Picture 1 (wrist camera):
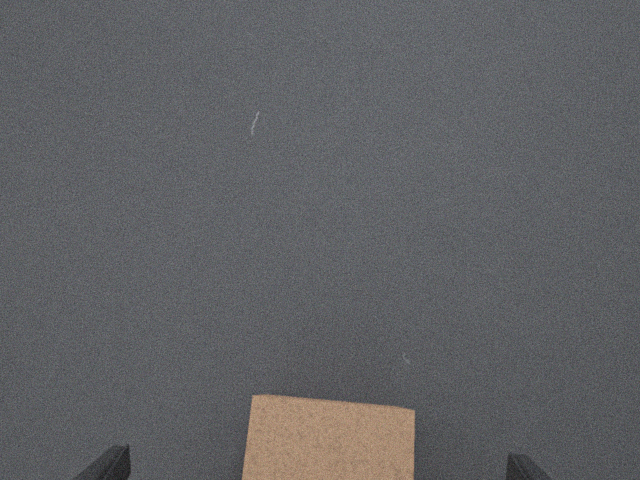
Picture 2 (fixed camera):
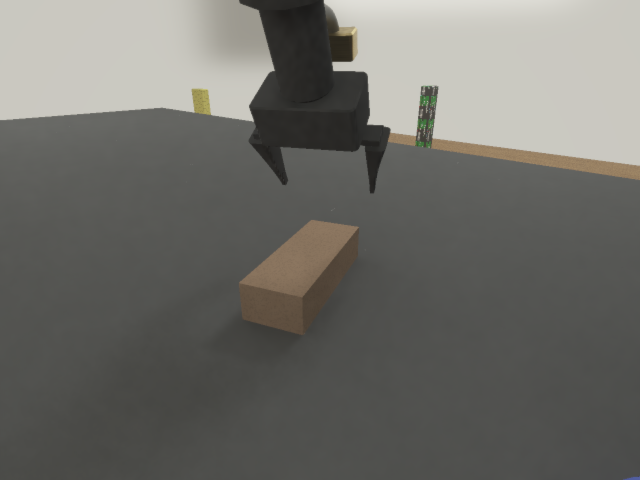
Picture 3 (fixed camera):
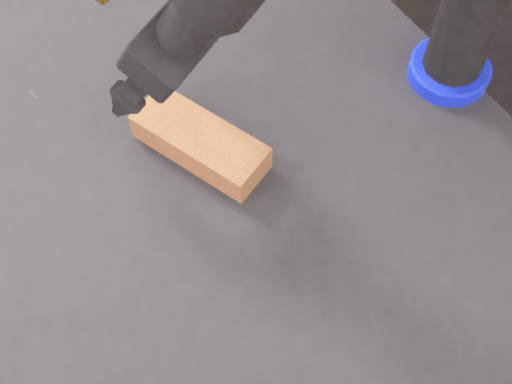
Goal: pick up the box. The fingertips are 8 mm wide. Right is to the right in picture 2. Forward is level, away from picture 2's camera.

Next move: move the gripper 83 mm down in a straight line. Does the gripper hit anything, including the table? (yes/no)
yes
